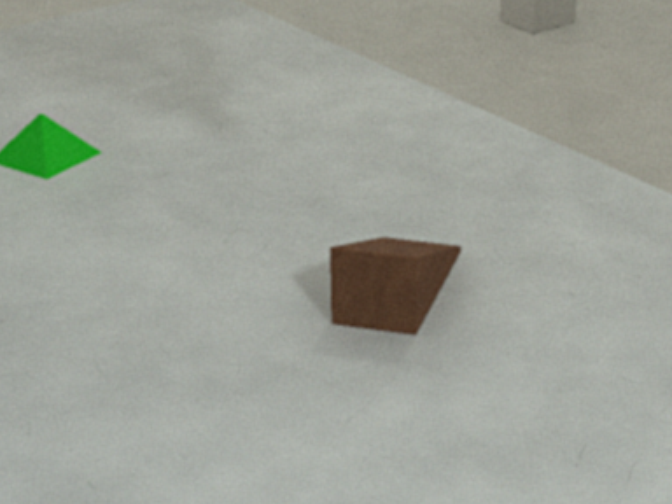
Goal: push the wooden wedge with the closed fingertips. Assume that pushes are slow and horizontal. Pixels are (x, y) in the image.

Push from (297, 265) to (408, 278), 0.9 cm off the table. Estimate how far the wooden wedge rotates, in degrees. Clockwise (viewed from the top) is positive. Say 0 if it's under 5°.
26
